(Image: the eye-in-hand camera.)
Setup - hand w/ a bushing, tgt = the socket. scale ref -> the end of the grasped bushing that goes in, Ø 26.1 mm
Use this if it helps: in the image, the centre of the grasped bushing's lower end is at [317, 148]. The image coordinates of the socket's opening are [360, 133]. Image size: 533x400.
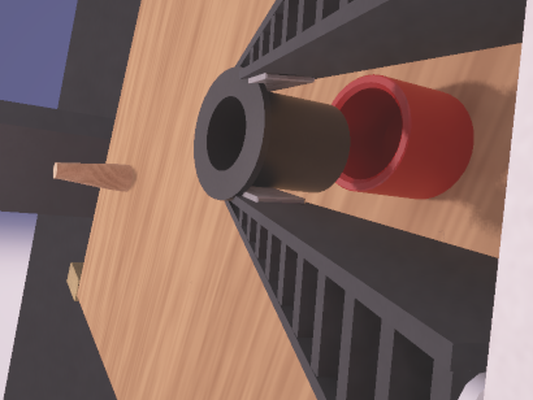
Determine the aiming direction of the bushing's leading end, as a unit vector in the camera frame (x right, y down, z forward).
[0.89, 0.10, 0.44]

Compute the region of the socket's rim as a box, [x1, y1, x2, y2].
[327, 86, 398, 178]

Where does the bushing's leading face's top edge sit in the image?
[326, 103]

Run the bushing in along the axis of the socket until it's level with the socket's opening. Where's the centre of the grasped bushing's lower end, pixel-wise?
[358, 155]

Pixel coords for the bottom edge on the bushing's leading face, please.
[307, 191]

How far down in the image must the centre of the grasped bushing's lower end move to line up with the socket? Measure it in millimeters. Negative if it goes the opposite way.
-6.8

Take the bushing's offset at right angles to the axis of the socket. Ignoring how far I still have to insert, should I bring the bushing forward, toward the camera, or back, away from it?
I should bring it back.

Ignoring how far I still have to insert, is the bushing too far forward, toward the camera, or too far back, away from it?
It's too far forward.

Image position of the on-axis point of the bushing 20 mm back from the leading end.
[260, 139]

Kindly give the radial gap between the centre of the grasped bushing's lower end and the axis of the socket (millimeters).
6.9 mm
